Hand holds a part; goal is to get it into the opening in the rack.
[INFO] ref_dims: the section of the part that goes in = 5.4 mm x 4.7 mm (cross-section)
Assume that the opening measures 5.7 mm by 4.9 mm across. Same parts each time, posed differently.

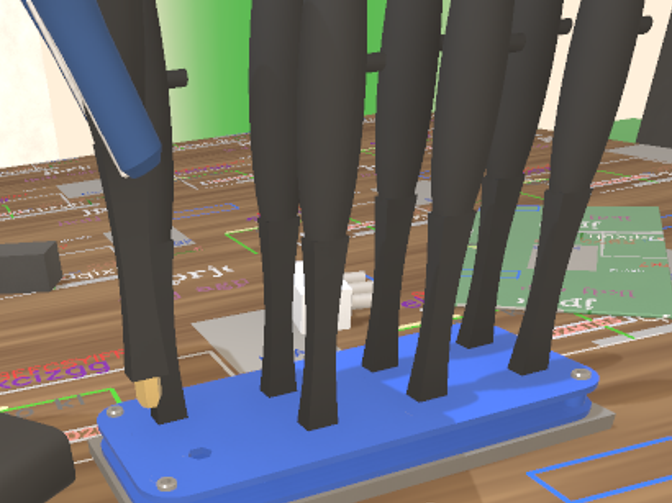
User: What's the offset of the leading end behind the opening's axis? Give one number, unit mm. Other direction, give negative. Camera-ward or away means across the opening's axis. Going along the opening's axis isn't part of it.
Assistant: -2.9

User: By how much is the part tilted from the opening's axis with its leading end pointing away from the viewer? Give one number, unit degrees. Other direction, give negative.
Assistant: 0

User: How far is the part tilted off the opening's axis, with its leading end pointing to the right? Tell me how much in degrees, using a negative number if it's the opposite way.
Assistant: 0
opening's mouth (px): [200, 453]
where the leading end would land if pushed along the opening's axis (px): [157, 464]

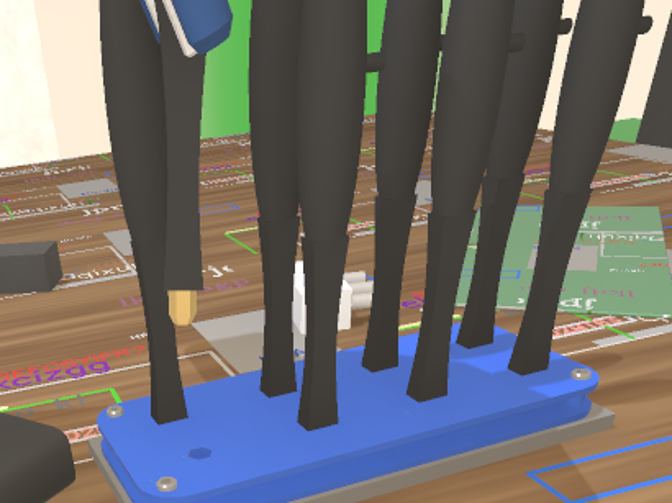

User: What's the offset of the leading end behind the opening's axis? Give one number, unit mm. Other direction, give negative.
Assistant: 0.4

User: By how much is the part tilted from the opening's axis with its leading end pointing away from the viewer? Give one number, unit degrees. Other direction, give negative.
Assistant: -2

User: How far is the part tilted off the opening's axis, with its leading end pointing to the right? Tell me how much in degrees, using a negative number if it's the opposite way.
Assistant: -5
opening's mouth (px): [200, 453]
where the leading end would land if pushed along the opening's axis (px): [193, 453]
